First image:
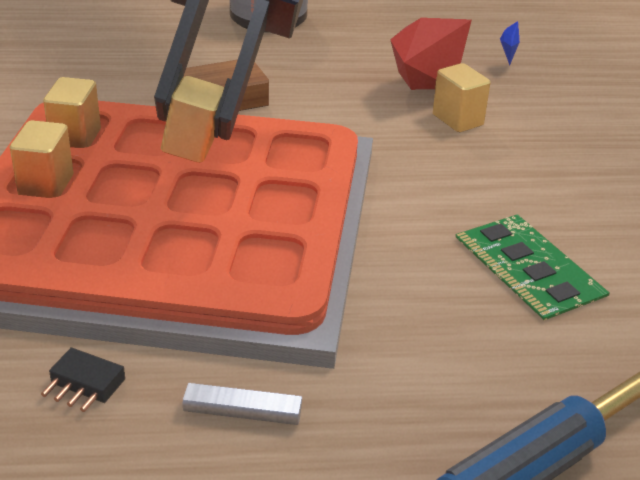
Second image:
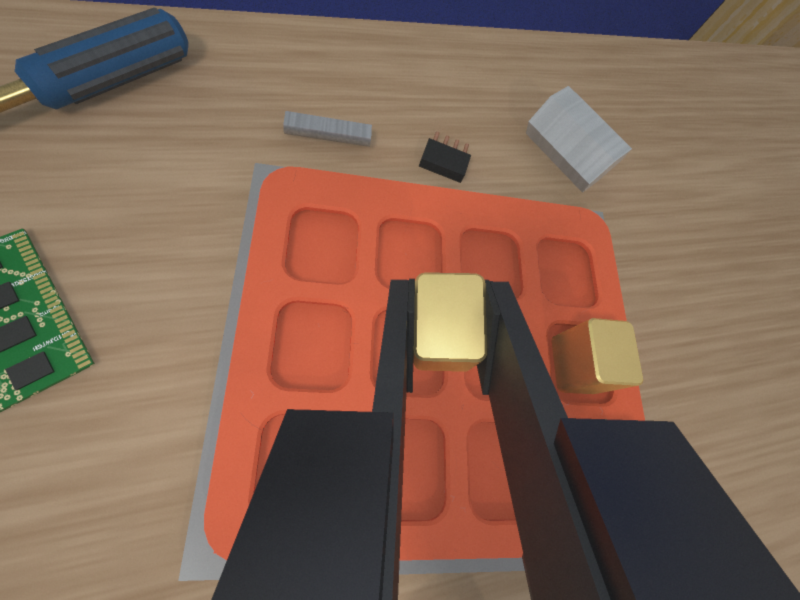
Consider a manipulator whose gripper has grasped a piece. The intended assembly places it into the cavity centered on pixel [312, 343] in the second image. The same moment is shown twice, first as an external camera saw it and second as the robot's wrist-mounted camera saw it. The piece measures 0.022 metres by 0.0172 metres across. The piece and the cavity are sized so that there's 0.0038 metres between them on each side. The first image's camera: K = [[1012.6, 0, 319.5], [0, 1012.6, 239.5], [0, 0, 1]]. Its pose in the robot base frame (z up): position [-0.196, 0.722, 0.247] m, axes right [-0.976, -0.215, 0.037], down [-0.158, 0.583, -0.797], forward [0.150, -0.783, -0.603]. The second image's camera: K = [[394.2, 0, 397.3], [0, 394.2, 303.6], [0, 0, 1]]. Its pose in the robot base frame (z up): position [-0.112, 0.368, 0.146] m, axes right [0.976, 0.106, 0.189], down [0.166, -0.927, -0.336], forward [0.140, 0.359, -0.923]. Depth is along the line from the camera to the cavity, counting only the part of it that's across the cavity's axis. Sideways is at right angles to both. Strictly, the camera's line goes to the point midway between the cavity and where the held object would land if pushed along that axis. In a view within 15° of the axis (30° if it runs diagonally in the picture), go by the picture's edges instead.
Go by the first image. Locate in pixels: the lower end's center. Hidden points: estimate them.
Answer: (187, 145)
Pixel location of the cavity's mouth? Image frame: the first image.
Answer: (283, 199)
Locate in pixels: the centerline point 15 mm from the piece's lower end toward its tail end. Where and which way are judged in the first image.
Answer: (195, 112)
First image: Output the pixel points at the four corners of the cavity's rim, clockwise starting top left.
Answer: (259, 176), (319, 182), (309, 224), (245, 217)
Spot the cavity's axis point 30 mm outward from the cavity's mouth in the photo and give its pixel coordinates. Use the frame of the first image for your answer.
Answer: (284, 135)
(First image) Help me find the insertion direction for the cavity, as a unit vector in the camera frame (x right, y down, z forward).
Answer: [-0.04, 0.80, 0.60]
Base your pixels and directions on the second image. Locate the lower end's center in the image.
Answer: (443, 333)
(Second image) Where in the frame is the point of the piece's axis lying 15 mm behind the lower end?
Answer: (447, 323)
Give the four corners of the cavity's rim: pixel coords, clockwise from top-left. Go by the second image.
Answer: (279, 297), (353, 304), (347, 390), (267, 386)
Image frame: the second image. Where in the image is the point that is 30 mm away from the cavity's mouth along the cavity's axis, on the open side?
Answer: (311, 315)
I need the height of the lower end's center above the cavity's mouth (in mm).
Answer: 20.9
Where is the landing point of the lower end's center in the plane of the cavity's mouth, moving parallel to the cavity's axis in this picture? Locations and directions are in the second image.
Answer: (425, 350)
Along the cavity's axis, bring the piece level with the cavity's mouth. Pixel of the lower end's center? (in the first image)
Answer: (189, 190)
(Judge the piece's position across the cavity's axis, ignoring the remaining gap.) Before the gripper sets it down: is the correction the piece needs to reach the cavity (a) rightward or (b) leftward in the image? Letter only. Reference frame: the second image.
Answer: b
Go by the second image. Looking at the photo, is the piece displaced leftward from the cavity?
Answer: No
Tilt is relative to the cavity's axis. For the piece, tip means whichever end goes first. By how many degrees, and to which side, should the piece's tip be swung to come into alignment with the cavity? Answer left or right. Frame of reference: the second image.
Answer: 9 degrees, left
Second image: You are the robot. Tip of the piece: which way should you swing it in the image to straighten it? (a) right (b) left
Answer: b
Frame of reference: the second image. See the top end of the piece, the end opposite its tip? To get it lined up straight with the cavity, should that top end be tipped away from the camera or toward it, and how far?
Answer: Away from the camera, 10 degrees.
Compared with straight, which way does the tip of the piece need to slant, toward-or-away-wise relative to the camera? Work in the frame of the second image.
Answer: Toward the camera
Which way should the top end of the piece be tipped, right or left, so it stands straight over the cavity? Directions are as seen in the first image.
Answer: It should be tipped left.
